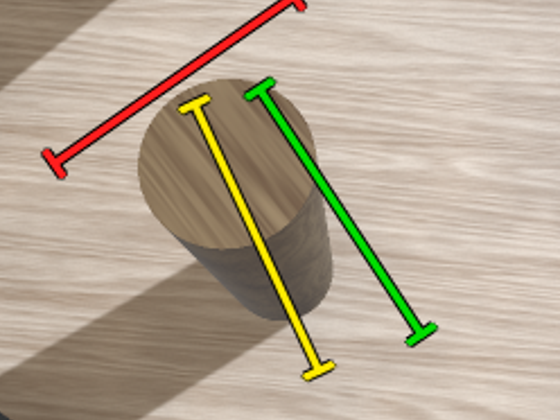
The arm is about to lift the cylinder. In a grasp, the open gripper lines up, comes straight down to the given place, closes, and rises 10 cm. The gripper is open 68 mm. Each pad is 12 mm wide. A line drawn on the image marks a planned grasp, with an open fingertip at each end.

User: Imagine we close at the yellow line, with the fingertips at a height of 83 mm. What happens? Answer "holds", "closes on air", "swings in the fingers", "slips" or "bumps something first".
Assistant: holds
